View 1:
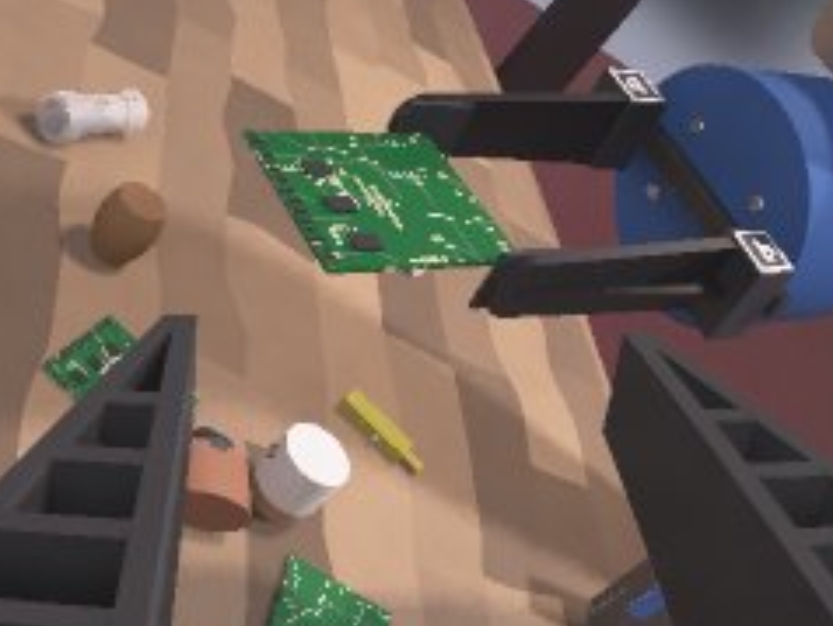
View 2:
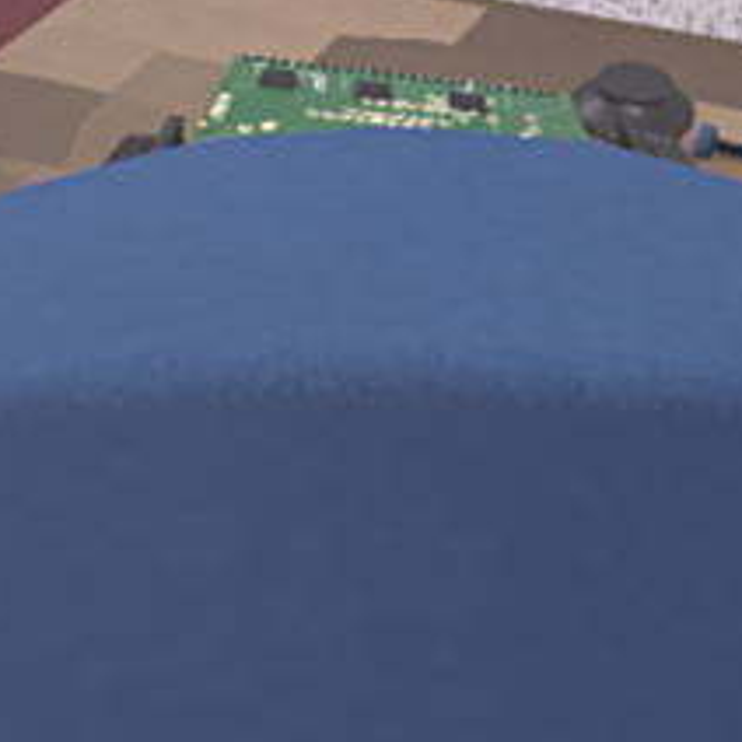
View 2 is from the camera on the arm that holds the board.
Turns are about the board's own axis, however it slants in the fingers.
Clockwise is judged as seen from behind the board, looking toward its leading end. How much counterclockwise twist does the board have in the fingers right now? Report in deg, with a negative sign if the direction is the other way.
-7
